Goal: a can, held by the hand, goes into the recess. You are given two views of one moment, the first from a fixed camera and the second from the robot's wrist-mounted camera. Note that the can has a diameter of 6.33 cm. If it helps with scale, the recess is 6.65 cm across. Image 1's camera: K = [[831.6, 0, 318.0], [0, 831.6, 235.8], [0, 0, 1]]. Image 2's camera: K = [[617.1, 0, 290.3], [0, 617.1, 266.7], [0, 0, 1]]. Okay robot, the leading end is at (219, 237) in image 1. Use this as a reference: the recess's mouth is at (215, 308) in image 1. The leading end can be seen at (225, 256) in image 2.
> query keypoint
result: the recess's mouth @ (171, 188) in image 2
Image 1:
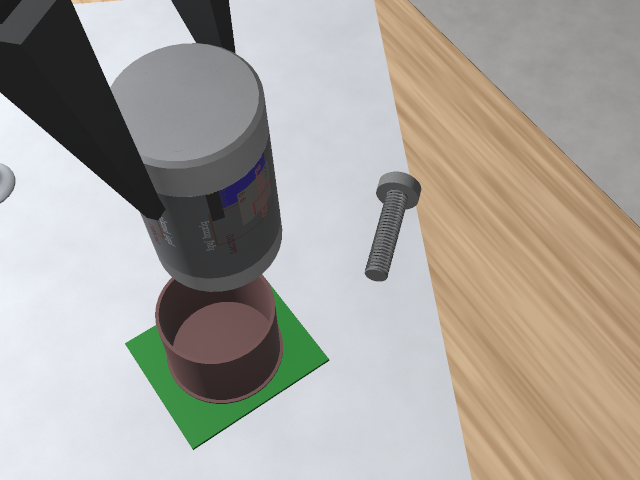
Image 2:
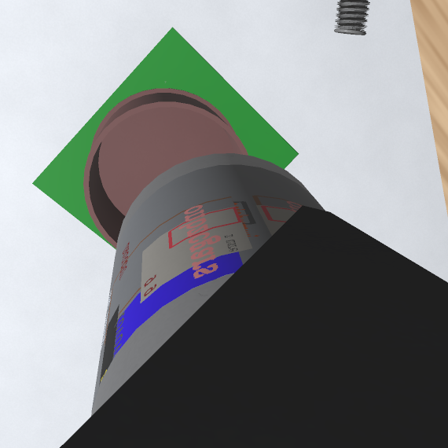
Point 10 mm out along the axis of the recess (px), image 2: (172, 193)
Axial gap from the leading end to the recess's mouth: 84.1 mm
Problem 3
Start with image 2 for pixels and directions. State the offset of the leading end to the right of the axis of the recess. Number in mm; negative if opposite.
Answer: +13.2
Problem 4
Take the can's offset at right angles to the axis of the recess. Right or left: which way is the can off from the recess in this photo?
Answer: It's off to the right.
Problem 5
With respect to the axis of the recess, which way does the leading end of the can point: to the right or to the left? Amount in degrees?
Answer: 0°
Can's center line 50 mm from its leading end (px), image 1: (204, 180)
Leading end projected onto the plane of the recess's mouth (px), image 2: (203, 194)
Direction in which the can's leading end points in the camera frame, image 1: [0.03, 0.51, 0.86]
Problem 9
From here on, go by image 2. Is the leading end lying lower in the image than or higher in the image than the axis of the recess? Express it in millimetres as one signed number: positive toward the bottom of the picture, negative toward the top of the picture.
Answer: +3.3
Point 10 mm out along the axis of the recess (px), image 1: (213, 300)
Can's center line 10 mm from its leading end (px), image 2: (229, 268)
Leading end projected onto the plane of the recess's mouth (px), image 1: (235, 316)
